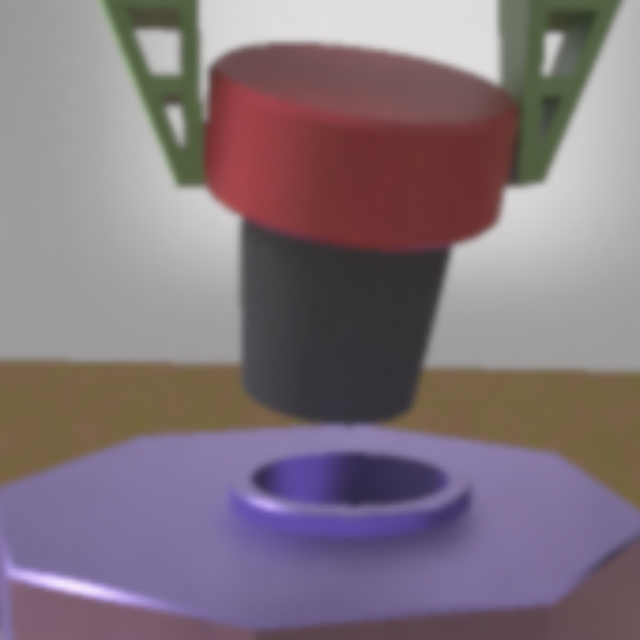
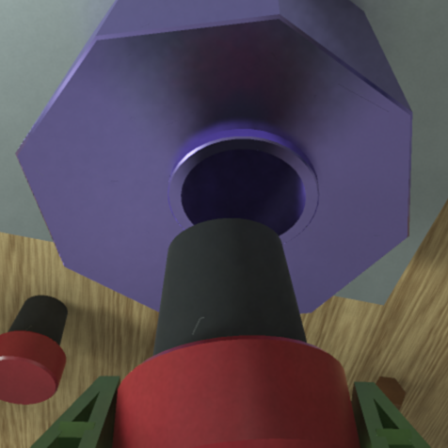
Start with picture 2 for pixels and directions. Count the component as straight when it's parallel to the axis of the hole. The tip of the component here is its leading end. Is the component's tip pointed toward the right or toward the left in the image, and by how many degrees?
Toward the left, 6°
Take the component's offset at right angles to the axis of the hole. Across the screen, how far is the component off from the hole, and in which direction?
3.5 mm to the left
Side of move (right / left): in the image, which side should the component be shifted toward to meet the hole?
Right
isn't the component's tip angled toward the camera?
yes
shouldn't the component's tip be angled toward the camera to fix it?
no
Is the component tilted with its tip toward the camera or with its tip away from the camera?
It's tilted 10° with its tip toward the camera.
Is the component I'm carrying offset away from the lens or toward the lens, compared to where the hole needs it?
It's offset away from the lens.
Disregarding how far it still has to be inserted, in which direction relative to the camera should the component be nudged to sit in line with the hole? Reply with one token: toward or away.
toward
